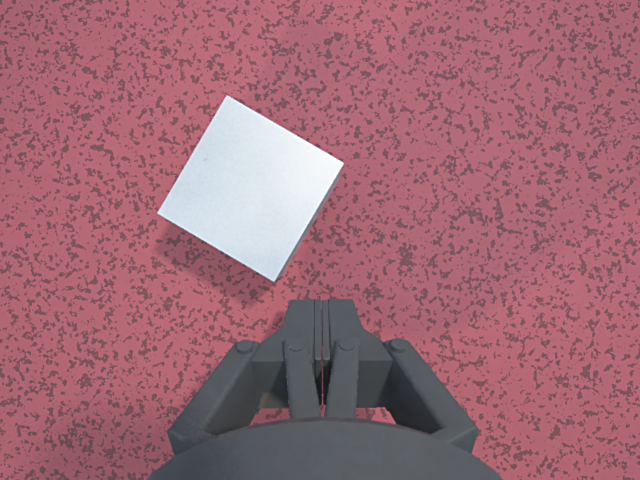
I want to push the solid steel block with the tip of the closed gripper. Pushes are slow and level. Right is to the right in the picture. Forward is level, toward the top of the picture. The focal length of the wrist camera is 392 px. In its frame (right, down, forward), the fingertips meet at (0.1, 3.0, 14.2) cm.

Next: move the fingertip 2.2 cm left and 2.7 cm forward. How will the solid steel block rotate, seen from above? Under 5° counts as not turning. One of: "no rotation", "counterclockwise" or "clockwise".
clockwise

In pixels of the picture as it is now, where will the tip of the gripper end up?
(259, 247)

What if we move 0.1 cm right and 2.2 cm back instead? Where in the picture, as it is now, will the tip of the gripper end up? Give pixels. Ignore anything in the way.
(324, 382)

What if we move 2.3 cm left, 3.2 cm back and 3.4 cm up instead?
(239, 463)

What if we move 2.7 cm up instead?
(321, 340)

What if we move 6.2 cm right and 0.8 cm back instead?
(494, 344)

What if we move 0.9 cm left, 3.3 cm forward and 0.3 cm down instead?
(297, 231)
